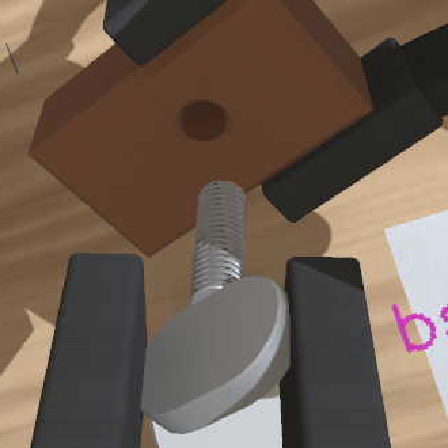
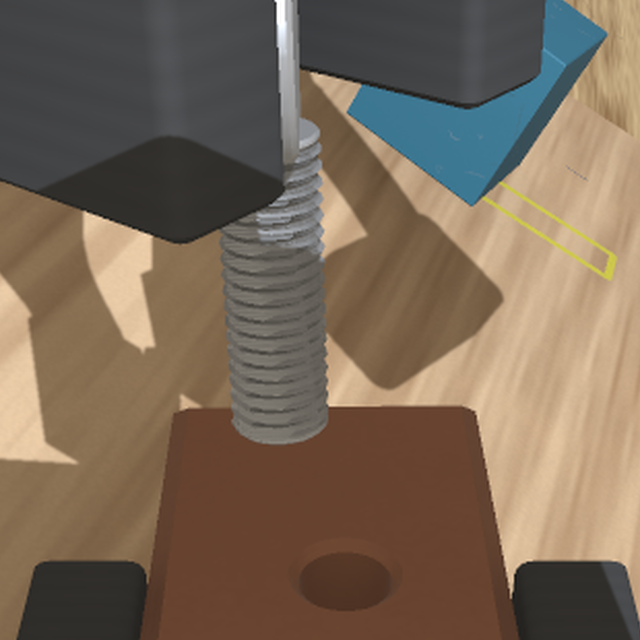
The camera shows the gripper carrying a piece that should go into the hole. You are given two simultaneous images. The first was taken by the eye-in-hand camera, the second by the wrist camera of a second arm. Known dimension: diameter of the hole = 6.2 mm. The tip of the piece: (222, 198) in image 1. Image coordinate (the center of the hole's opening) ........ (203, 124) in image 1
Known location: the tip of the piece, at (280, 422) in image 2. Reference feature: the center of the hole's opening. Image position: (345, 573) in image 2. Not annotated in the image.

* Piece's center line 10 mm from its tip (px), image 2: (273, 269)
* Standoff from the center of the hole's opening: 12.0 mm
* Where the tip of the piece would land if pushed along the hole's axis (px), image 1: (222, 144)
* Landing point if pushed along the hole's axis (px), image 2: (284, 574)
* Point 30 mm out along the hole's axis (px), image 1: (196, 278)

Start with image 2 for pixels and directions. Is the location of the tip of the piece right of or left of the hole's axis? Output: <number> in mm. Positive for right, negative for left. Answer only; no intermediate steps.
-4.0

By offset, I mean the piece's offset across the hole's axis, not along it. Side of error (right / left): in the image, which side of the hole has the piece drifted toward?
Left

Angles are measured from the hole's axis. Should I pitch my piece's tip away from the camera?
Yes.

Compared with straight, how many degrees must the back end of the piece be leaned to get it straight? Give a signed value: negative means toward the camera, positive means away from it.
-3°
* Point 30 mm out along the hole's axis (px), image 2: (348, 135)
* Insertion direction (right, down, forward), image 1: [0.00, -0.60, 0.80]

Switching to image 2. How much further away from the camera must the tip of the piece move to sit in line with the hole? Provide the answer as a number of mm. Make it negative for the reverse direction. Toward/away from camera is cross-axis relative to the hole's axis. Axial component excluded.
0.0
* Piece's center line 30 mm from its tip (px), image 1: (212, 397)
